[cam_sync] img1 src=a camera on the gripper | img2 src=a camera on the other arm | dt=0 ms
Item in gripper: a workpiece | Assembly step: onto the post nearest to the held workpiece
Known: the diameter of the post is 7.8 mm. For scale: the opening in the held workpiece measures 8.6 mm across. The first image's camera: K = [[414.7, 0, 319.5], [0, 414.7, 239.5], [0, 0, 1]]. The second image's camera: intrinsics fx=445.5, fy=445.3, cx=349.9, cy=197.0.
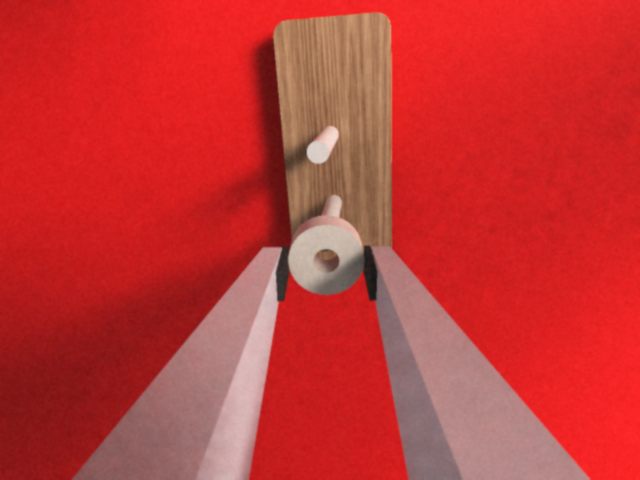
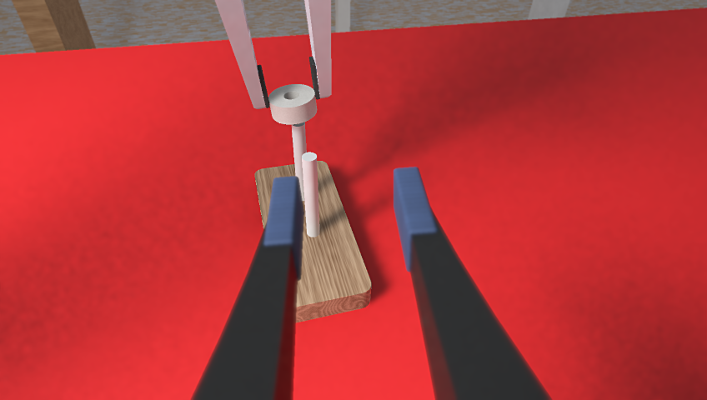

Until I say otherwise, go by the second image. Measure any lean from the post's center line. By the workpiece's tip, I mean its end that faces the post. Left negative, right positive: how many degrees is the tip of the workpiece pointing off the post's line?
5°
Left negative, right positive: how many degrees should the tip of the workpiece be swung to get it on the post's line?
-5°
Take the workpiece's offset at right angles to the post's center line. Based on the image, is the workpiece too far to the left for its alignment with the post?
Yes
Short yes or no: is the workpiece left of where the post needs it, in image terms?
Yes
